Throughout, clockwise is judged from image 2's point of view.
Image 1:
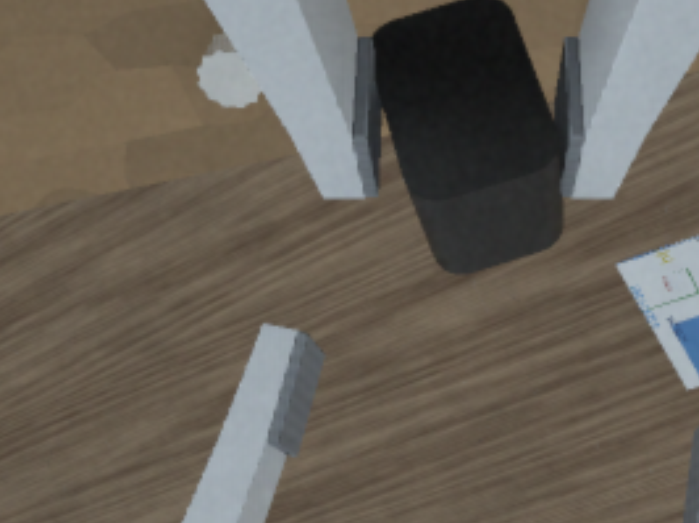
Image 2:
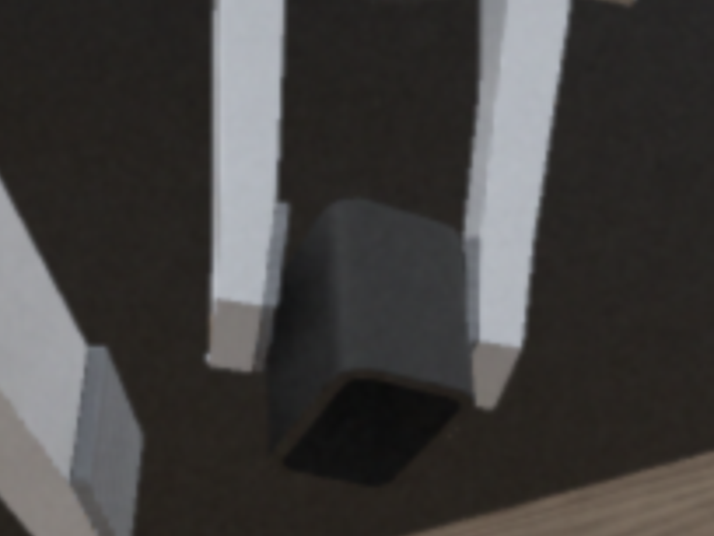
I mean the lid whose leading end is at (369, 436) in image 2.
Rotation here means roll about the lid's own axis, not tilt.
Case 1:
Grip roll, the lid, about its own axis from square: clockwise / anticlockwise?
Clockwise

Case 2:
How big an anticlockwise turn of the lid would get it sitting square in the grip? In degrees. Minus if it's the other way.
16.0
